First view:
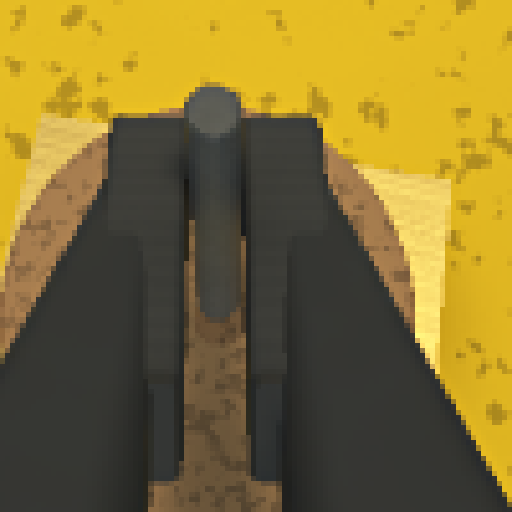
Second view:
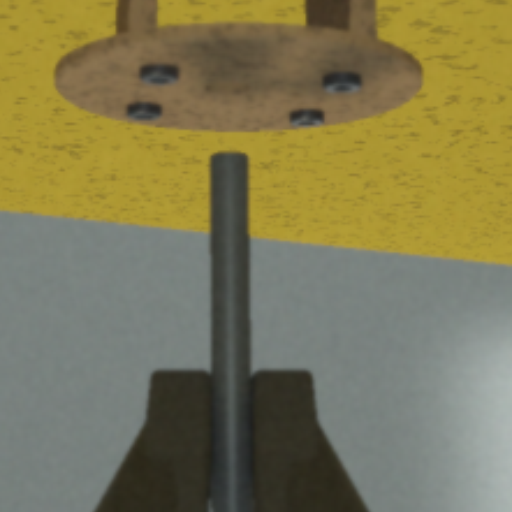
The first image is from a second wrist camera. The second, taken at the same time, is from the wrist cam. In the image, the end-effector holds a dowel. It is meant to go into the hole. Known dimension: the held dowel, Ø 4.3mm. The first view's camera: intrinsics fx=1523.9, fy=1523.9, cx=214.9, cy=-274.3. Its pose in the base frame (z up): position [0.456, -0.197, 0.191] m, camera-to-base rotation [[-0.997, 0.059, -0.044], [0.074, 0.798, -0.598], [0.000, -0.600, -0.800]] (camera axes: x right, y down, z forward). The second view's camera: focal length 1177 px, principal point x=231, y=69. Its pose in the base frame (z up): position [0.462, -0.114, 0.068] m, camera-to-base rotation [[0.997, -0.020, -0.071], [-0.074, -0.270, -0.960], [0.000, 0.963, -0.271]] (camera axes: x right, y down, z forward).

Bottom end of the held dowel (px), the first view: x=218, y=297
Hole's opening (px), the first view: x=219, y=319
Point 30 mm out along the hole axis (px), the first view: x=219, y=215
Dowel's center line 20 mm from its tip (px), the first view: x=216, y=226
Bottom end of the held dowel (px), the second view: x=229, y=154
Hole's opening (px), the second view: x=228, y=88
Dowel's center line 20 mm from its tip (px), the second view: x=230, y=340
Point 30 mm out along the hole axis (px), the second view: x=228, y=364
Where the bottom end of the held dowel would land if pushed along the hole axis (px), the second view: x=229, y=88
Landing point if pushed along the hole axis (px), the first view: x=218, y=320
